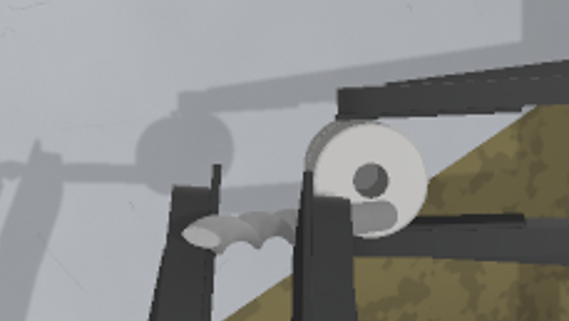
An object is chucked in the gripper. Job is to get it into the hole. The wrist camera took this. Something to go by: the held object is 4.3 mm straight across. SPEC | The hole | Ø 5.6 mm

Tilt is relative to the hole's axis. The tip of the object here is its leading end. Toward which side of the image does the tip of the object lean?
Right
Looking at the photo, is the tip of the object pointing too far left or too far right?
It's pointing too far right.
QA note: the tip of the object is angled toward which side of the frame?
Right
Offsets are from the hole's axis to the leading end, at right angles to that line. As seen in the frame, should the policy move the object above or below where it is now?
Above
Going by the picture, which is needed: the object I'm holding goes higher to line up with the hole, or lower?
higher
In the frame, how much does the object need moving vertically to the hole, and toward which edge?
3.1 mm, toward the top edge
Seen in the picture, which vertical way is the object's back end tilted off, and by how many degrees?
Up, 4°
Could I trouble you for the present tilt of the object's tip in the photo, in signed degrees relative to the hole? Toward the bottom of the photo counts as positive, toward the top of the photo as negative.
+4°
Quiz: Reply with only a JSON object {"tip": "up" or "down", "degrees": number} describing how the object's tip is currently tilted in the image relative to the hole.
{"tip": "down", "degrees": 4}
